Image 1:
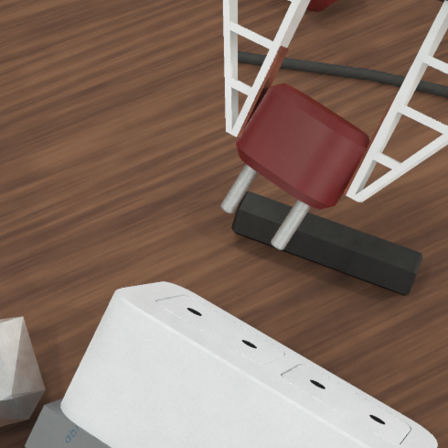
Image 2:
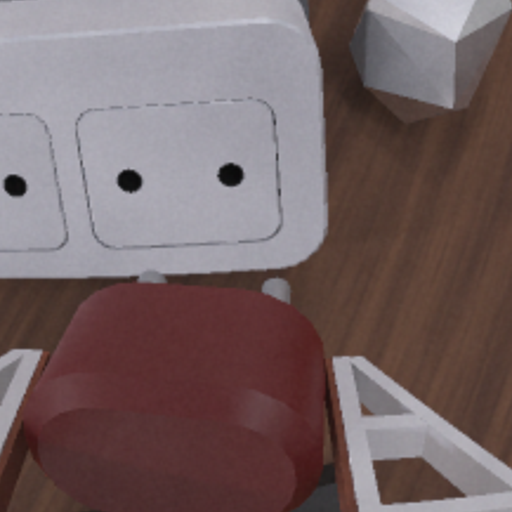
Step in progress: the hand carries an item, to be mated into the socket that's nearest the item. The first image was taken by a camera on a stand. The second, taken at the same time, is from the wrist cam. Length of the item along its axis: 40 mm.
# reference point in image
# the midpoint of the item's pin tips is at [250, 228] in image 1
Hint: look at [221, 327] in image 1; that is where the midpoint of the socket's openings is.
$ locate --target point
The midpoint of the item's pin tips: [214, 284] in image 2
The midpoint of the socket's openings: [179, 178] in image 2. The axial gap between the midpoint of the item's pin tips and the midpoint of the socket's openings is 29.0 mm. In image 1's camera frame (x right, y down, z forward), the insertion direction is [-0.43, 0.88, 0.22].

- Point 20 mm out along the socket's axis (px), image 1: [252, 267]
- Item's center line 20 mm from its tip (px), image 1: [287, 170]
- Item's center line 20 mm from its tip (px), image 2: [193, 363]
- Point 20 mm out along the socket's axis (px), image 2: [170, 231]
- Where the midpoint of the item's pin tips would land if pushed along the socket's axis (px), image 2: [219, 199]
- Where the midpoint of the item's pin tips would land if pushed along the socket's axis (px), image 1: [207, 314]

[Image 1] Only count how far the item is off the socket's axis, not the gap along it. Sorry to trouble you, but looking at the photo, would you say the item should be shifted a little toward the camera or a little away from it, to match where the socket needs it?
toward

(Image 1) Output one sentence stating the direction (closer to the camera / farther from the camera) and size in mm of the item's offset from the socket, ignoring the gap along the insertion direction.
The item is 6.5 mm farther from the camera.

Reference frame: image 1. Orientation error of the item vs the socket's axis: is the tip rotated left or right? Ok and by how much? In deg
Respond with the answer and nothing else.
5° left

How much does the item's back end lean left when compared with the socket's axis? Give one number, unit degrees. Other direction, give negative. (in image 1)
-5

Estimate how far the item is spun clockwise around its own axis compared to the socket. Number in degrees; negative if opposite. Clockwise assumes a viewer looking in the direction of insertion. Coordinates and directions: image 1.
4

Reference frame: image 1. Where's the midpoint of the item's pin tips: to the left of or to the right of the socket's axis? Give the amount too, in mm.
5.6 mm left

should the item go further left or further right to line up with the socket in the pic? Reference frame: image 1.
further right

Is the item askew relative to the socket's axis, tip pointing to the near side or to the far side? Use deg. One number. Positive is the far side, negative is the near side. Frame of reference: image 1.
3

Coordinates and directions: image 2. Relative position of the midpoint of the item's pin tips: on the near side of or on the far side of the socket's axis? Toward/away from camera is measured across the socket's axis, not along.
Far side

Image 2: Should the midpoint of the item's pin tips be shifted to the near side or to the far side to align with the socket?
Near side
